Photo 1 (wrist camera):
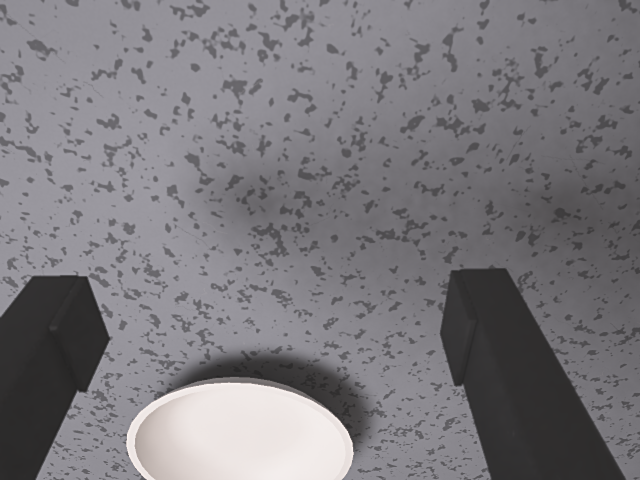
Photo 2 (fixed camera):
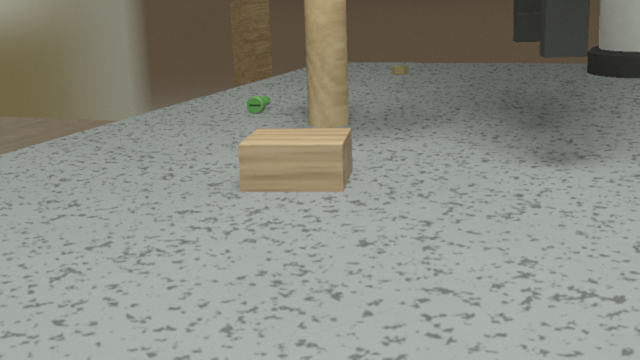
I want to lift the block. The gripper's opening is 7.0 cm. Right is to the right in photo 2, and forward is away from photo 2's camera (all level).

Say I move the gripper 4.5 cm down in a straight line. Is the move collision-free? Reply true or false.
true
